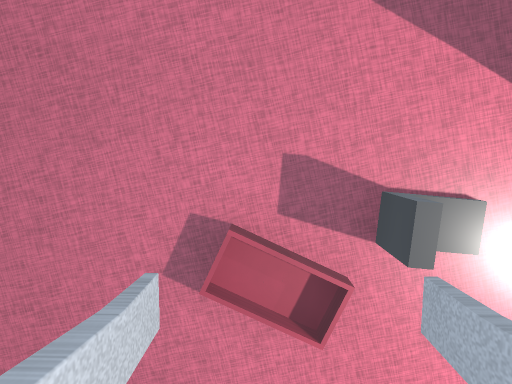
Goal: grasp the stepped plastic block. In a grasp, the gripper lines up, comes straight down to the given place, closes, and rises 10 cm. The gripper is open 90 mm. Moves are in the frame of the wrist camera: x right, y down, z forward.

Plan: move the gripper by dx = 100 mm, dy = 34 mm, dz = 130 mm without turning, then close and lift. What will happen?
The fingers miss it, and close on air.

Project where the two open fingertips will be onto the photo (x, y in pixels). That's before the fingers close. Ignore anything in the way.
(346, 288) and (470, 290)

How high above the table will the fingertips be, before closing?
44 mm
